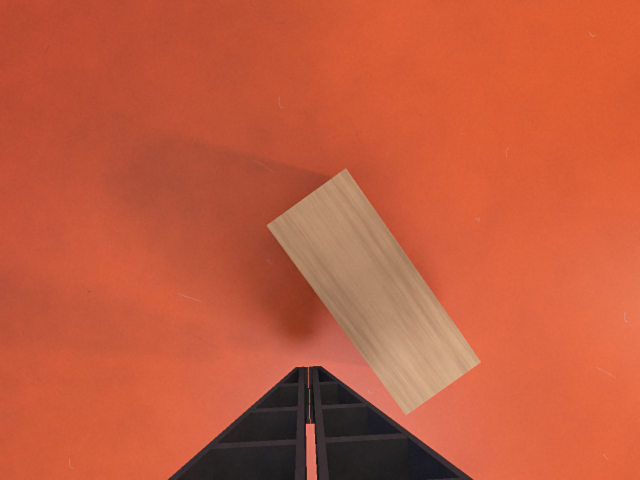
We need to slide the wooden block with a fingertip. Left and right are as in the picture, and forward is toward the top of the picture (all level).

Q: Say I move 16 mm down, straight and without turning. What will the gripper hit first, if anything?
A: Nothing
